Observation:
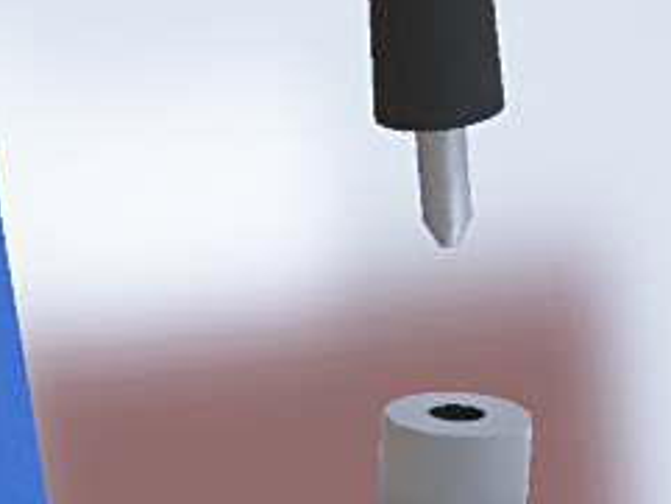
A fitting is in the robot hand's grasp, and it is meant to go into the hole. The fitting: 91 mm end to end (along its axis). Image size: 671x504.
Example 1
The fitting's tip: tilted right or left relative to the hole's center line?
Right
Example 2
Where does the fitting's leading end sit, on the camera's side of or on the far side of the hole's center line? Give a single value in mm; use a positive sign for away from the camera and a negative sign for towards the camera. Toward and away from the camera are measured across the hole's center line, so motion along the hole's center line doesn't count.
5
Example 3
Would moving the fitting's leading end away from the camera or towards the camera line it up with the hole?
Towards
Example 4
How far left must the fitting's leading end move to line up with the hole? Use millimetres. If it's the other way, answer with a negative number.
-2
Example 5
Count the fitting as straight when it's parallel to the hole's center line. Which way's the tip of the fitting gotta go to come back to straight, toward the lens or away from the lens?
Toward
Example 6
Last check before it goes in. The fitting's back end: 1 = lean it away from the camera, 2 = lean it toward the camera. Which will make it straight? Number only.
1
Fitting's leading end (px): [449, 243]
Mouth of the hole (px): [456, 412]
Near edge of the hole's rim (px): [456, 421]
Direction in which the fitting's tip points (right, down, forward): [0.14, 0.85, 0.51]
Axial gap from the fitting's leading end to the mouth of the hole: 21 mm
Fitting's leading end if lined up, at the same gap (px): [465, 251]
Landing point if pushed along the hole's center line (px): [441, 400]
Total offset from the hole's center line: 6 mm
